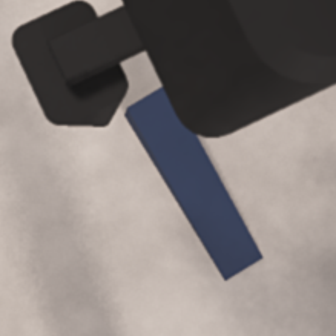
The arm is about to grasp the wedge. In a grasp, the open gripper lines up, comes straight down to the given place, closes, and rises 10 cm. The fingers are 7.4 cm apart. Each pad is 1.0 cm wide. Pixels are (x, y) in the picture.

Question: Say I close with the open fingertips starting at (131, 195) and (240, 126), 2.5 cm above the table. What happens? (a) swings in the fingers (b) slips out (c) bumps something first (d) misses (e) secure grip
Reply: d
